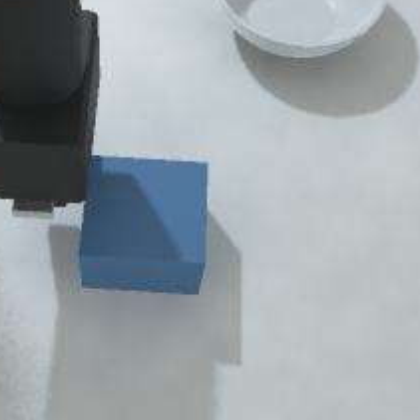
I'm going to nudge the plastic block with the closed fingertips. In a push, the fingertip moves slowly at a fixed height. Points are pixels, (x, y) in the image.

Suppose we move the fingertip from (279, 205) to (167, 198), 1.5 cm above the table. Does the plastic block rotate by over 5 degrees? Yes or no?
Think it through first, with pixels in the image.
In the image, it goes mostly left.
The center of mass is at (144, 225). Projected to the push's height, it's at (144, 230).
The push's line passes above the center of mass.
Pushing left, above the center of mass, turns it counterclockwise.
Answer: Yes
